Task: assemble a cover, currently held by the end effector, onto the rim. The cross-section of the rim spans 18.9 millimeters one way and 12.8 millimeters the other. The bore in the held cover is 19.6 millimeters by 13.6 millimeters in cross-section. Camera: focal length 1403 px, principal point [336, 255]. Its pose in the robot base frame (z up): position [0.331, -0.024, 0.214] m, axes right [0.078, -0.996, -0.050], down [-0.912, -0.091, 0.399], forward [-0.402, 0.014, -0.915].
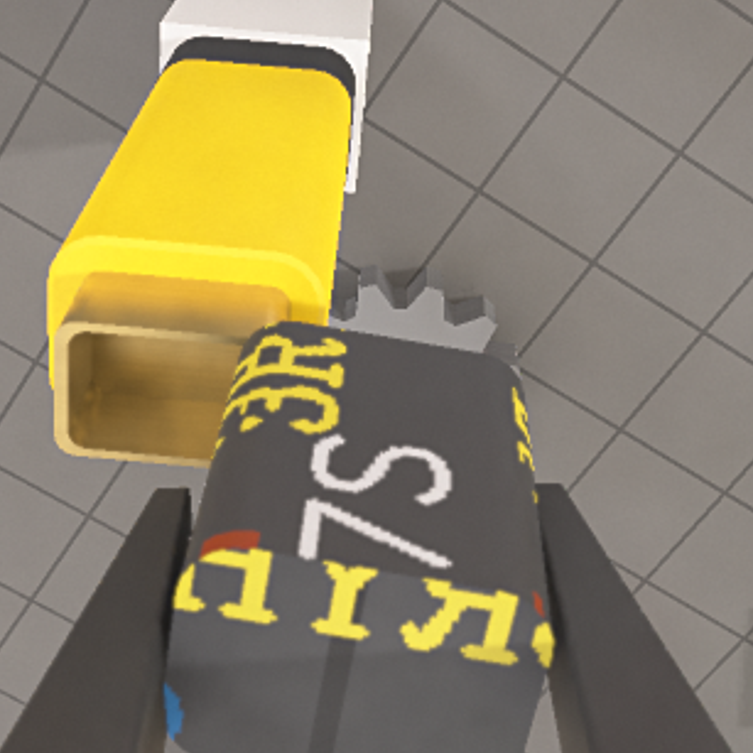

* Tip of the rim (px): [165, 398]
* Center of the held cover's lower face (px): [372, 427]
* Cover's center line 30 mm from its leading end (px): [352, 671]
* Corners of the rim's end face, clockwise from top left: [53, 319], [282, 341], [273, 474], [54, 453]
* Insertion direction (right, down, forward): [0.05, -0.40, 0.92]
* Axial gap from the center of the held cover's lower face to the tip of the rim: 0 mm
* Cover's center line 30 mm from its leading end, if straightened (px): [359, 667]
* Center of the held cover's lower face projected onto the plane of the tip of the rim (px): [372, 424]
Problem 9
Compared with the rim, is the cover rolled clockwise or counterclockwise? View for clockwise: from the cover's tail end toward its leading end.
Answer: Clockwise
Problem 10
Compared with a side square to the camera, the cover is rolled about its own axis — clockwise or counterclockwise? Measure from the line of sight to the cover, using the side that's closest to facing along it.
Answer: Clockwise
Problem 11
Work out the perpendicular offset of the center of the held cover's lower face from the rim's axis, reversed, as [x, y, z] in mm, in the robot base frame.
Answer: [0.7, 17.4, 0.0]
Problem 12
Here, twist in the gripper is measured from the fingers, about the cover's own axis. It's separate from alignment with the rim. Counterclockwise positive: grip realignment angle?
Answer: +10°
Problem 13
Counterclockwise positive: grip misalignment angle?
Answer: -10°
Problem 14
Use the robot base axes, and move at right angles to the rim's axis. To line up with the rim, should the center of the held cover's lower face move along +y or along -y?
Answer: +y
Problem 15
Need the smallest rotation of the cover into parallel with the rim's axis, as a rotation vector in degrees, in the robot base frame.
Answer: [1, 1, 0]
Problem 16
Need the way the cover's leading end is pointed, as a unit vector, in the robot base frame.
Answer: [0.02, -0.01, -1.00]
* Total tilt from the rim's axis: 1°
